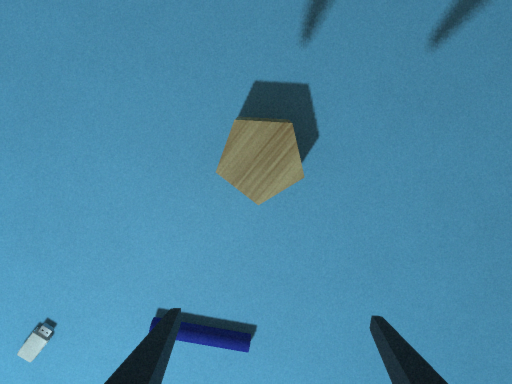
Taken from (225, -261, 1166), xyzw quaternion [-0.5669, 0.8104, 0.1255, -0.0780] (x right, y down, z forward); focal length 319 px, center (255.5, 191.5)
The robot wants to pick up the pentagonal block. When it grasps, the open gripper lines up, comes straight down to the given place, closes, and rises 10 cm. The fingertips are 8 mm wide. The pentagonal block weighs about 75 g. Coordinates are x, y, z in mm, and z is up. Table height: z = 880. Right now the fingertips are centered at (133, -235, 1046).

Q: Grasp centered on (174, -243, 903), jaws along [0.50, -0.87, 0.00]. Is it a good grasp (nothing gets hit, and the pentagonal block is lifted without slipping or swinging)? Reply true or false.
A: true
